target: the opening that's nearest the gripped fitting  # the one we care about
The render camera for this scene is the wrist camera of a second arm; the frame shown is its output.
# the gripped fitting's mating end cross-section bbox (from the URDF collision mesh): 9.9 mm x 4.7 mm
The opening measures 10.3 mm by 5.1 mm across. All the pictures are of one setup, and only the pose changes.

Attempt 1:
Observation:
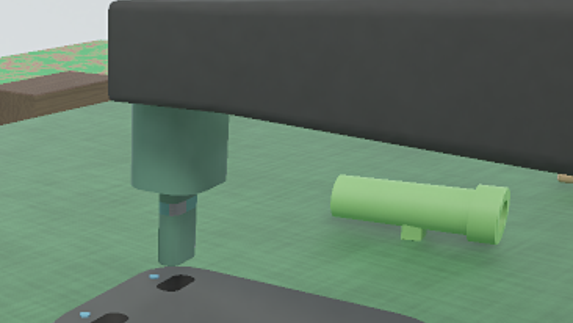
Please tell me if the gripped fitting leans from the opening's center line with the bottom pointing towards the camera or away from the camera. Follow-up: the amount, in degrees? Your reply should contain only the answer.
0°
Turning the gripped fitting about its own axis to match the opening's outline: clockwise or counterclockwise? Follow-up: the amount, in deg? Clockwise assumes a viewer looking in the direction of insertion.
0°
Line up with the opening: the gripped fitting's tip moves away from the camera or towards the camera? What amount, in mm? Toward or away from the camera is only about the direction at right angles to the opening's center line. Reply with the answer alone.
0.0 mm
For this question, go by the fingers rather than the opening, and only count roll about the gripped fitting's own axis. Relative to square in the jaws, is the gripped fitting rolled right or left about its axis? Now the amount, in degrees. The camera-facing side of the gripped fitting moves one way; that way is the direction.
0°
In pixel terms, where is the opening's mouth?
(175, 282)

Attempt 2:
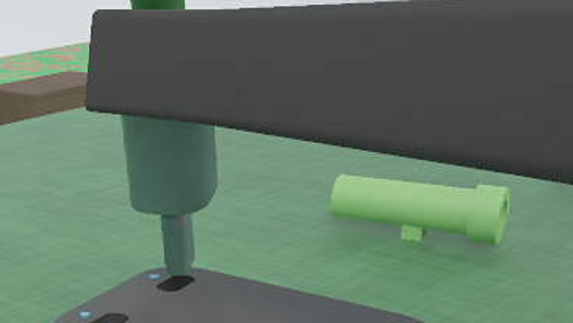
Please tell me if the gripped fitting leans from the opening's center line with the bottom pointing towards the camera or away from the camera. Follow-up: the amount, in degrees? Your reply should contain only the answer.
Away, 9°
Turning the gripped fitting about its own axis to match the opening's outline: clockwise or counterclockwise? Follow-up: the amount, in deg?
Clockwise, 16°
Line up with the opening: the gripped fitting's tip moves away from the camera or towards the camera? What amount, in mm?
Towards, 3.7 mm
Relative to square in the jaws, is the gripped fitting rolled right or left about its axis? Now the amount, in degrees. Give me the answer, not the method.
Right, 16°
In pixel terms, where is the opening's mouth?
(175, 282)

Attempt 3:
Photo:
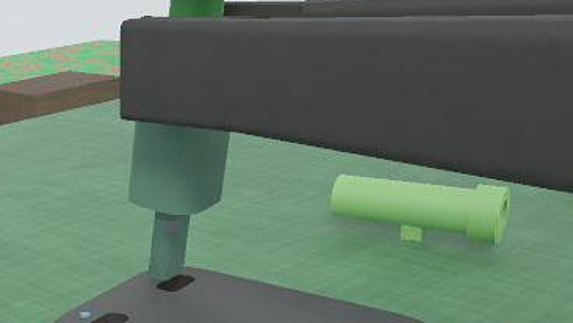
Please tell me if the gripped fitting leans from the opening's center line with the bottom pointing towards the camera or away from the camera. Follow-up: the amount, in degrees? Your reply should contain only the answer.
Away, 2°
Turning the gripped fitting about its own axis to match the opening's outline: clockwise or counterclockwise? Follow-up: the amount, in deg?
Clockwise, 3°
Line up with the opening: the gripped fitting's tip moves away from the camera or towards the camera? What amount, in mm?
Towards, 1.3 mm
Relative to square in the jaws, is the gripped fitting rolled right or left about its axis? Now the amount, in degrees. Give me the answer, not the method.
0°
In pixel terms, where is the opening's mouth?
(175, 282)

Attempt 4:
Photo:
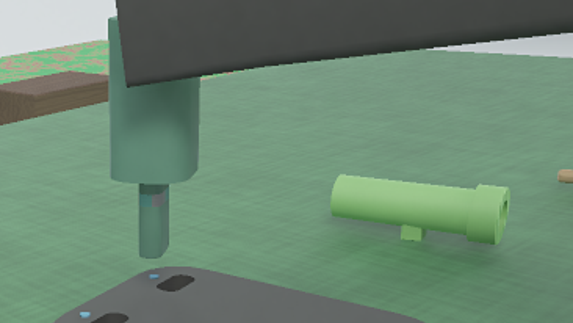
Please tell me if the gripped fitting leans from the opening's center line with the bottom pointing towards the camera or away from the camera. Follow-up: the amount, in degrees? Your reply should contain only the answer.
Towards, 1°
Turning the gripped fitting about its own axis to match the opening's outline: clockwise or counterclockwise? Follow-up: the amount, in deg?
Clockwise, 18°
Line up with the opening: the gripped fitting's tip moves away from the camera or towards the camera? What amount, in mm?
Away, 2.3 mm
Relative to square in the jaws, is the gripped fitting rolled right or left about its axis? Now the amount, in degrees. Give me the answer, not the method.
Left, 11°
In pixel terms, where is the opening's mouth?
(175, 282)

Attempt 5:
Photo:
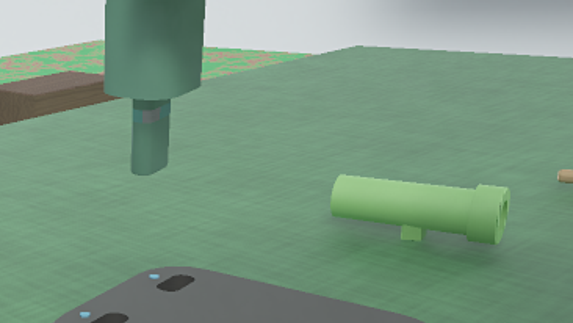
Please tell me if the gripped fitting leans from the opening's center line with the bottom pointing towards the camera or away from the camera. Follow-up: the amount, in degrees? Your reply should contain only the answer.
Away, 4°
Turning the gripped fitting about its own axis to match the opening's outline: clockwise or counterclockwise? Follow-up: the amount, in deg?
Clockwise, 2°
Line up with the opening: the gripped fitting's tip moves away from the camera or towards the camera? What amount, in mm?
Towards, 1.4 mm
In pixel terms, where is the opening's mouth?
(175, 282)

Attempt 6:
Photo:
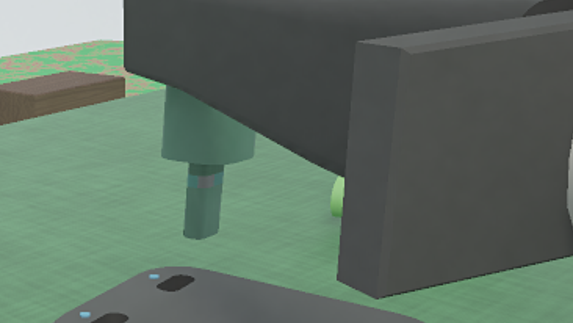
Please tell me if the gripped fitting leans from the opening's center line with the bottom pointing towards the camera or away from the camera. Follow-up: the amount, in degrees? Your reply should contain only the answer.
Towards, 4°
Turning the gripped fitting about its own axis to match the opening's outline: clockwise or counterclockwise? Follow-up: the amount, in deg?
Clockwise, 1°
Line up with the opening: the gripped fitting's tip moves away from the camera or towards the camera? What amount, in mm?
Towards, 6.7 mm
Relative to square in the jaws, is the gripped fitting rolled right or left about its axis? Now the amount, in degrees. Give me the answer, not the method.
Right, 30°
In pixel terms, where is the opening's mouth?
(175, 282)

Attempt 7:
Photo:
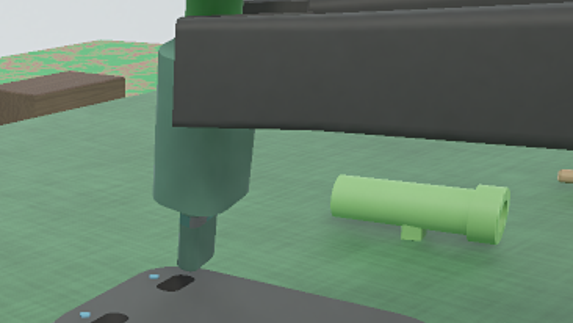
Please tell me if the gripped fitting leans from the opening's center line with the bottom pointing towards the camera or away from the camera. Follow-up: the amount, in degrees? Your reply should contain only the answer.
Away, 13°
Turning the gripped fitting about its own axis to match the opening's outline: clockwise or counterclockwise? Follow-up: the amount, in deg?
Counterclockwise, 1°
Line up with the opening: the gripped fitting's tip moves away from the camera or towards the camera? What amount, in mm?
Towards, 4.8 mm
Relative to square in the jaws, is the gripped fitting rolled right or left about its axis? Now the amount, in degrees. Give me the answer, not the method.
Left, 27°
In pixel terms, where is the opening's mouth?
(175, 282)

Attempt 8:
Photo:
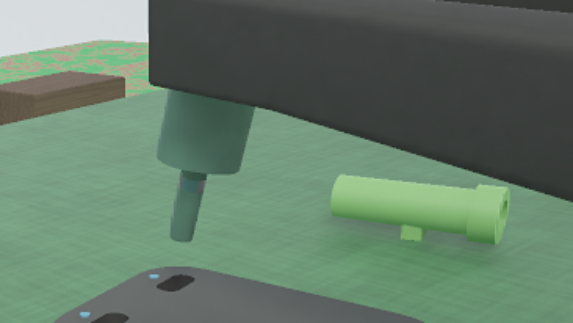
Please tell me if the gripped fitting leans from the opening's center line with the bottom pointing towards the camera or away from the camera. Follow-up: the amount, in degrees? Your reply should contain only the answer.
Away, 6°
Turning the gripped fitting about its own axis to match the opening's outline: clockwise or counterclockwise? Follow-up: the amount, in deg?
Clockwise, 30°
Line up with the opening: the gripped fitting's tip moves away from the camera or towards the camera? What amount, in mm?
Away, 2.1 mm
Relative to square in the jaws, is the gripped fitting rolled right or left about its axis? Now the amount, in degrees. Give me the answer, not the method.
Right, 29°
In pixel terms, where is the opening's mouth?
(175, 282)
